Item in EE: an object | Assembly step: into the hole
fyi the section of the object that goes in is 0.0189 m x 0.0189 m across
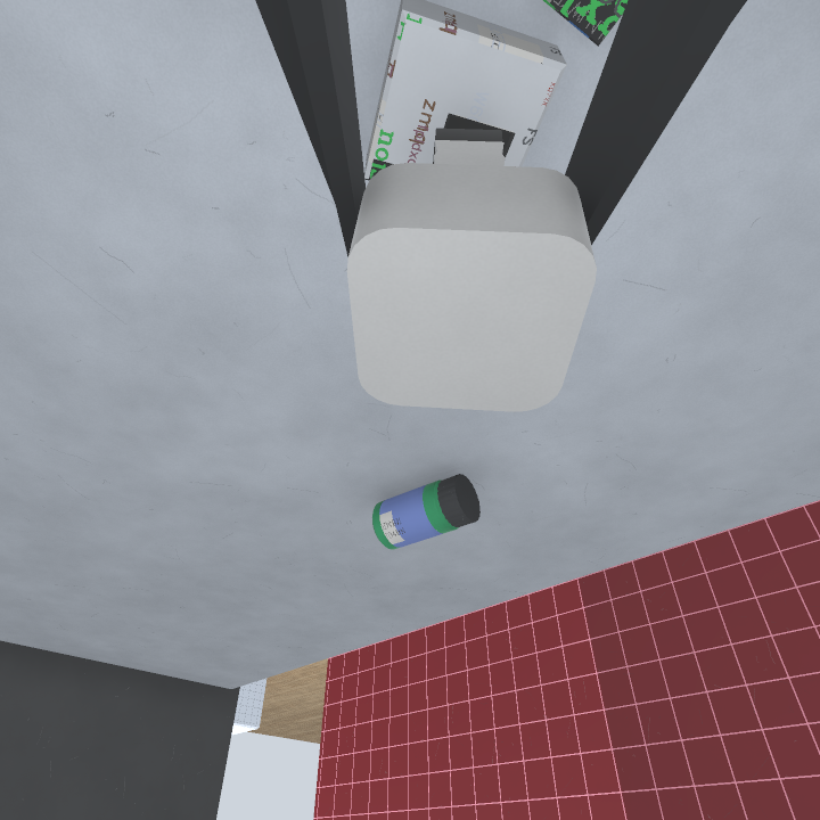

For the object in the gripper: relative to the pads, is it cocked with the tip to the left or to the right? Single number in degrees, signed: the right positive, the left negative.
4

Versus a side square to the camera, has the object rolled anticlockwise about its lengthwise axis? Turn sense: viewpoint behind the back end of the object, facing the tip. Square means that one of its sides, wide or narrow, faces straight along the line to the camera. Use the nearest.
No

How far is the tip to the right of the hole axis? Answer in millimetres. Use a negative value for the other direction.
-1.2

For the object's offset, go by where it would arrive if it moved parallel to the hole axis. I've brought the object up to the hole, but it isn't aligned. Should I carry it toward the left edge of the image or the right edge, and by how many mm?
The right edge, 1.2 mm

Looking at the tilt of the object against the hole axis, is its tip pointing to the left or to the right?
Right

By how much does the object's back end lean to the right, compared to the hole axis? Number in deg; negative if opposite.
-4

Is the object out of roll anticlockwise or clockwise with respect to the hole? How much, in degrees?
16° anticlockwise

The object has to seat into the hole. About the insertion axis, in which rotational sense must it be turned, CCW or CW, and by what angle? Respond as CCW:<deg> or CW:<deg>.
CW:16

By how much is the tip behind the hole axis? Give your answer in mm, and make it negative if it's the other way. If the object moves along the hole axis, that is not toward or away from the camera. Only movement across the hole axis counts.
-1.5

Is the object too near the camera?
Yes
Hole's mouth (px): [469, 157]
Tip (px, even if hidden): [466, 159]
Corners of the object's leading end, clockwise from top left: [437, 128], [499, 130], [492, 189], [435, 186]
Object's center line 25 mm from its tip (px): [465, 204]
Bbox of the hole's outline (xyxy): [430, 117, 511, 193]
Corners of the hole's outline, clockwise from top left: [450, 117], [511, 135], [487, 193], [430, 178]
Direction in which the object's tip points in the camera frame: [0.07, -0.77, 0.64]
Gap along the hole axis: 4.1 mm
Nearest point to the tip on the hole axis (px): [470, 163]
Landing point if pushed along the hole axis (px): [465, 153]
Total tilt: 4°
